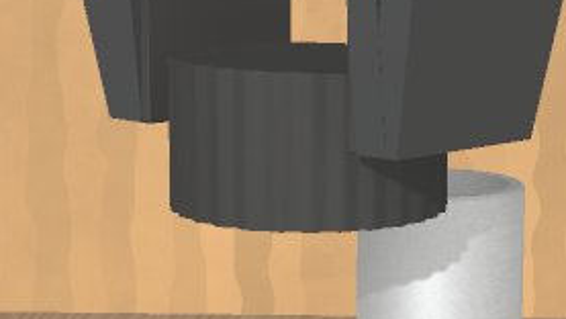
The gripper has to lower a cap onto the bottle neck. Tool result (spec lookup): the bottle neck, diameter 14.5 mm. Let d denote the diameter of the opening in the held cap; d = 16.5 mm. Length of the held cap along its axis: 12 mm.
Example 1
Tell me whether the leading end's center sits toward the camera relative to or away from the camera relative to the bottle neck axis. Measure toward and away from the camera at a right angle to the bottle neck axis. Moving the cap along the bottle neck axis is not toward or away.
toward
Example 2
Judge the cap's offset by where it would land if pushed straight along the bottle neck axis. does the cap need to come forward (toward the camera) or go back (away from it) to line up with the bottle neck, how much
back, 12 mm
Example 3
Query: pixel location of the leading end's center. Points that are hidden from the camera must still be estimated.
(310, 205)
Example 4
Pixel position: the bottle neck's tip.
(441, 182)
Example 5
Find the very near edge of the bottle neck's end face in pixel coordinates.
(444, 197)
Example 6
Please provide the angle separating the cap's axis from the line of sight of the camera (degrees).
79°
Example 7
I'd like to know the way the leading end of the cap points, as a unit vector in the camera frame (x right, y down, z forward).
[-0.04, 0.98, 0.19]
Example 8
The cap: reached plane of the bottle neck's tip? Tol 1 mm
yes
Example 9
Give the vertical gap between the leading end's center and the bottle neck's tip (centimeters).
0.0 cm
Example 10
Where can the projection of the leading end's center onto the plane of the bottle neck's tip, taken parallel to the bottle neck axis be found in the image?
(310, 207)
